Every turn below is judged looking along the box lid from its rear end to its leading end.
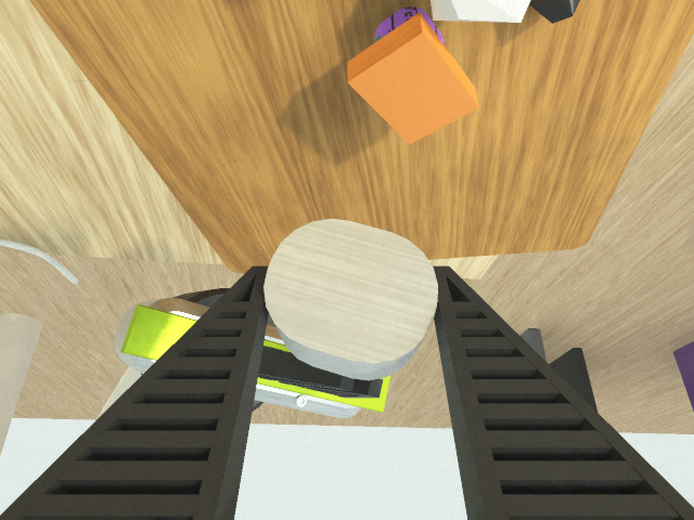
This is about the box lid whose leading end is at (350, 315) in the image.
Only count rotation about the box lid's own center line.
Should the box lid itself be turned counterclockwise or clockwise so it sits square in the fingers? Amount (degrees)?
Counterclockwise, 17°
